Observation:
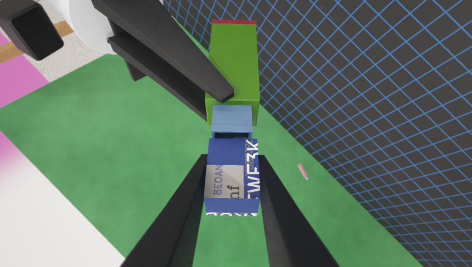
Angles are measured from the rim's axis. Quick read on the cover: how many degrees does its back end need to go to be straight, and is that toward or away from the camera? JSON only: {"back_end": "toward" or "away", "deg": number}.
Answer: {"back_end": "away", "deg": 4}

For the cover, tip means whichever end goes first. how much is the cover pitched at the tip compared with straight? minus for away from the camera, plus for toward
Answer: -4°

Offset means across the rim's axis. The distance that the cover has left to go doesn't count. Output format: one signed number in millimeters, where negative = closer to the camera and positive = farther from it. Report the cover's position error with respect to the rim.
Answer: 7.3
